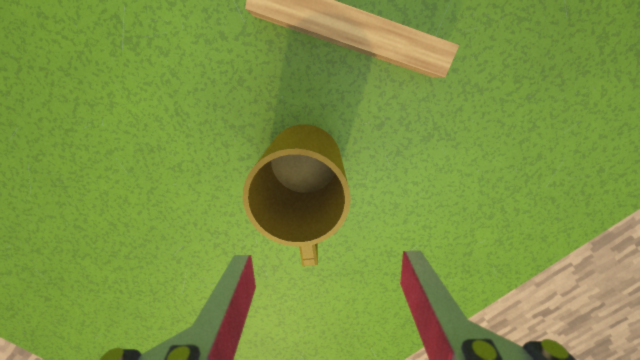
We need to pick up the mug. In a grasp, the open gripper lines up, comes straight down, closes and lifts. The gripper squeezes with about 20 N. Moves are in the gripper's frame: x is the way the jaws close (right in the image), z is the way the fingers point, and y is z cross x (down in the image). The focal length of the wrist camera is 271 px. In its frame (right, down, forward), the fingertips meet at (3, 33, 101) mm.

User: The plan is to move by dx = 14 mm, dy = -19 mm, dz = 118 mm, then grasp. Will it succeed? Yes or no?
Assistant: No
